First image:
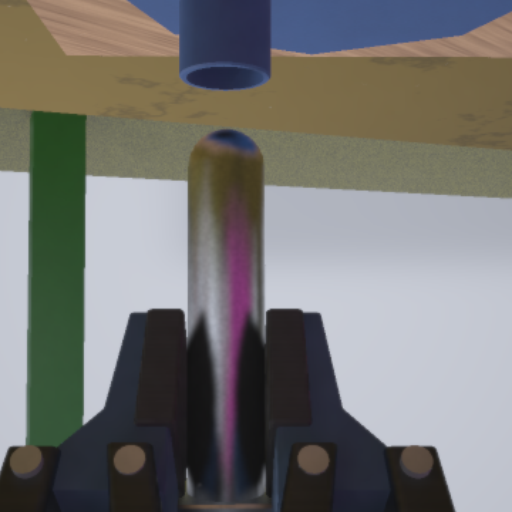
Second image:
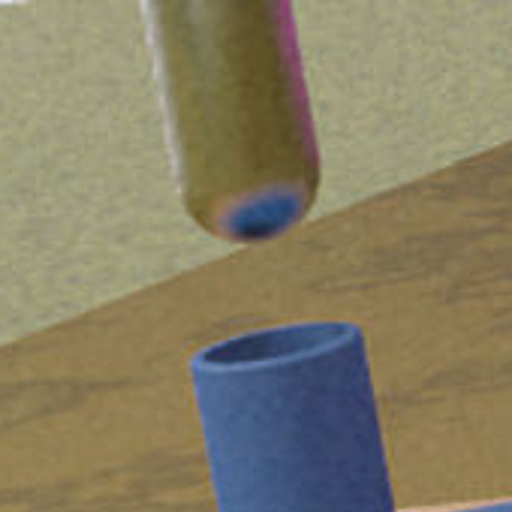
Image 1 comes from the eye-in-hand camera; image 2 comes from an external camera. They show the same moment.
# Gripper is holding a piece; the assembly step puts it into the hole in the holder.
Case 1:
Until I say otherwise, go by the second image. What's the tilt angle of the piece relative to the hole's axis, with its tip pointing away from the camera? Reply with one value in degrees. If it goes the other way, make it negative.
0
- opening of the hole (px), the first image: (225, 78)
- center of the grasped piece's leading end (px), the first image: (226, 130)
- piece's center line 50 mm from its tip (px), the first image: (226, 395)
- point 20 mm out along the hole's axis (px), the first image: (224, 182)
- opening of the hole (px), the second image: (275, 343)
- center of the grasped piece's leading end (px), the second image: (261, 241)
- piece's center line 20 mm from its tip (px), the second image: (224, 43)
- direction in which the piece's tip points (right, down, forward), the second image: [0.19, 0.94, 0.29]
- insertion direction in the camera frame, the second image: [0.19, 0.94, 0.29]
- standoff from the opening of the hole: 10.3 mm
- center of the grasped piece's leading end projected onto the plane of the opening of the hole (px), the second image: (280, 341)
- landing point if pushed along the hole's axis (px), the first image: (226, 77)
